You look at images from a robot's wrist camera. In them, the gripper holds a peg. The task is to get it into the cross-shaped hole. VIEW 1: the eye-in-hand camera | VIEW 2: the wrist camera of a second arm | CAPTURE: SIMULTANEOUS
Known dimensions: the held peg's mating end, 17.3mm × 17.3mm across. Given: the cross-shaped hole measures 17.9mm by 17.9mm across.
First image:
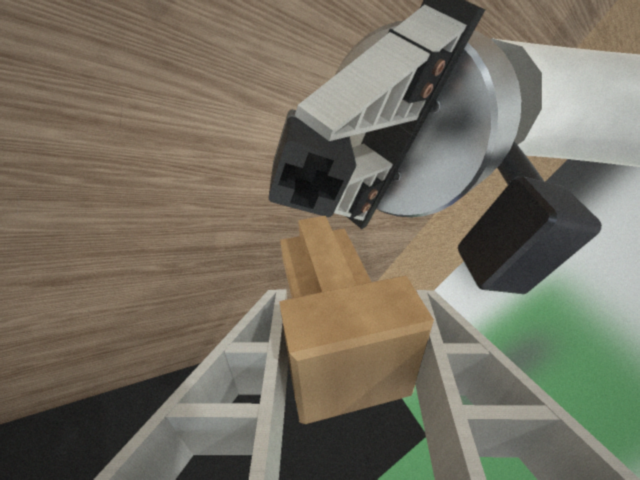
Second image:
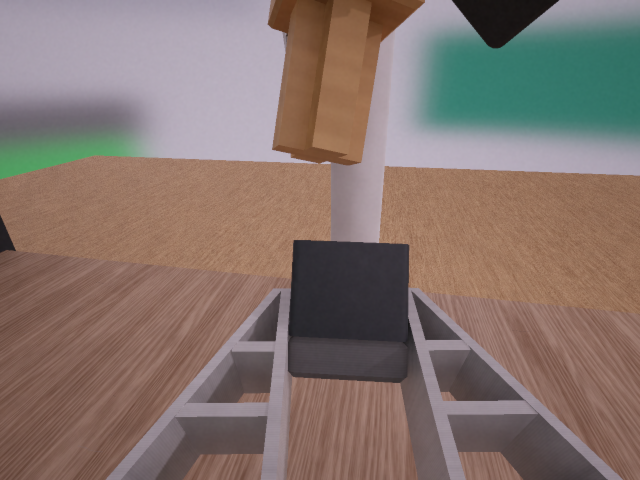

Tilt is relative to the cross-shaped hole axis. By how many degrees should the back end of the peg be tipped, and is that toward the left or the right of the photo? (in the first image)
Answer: 11°, toward the left.

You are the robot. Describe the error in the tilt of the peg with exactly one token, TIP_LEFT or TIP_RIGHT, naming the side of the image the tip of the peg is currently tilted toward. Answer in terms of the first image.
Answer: TIP_LEFT

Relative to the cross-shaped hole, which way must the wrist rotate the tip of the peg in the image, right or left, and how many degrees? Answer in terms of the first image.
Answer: Right, 11 degrees

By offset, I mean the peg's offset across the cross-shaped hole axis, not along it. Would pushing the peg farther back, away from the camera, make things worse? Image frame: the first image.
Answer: Yes

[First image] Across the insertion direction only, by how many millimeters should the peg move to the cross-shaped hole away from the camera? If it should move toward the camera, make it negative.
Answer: -7.9 mm

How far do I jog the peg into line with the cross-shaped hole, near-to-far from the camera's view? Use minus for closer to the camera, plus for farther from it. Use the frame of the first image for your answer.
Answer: -7.9 mm

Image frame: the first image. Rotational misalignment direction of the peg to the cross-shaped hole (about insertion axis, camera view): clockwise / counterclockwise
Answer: counterclockwise

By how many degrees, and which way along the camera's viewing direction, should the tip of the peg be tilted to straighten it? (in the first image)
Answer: 3° toward the camera

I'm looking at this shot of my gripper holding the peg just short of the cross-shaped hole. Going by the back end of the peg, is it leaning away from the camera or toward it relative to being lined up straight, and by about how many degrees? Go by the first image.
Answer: Toward the camera, 3°
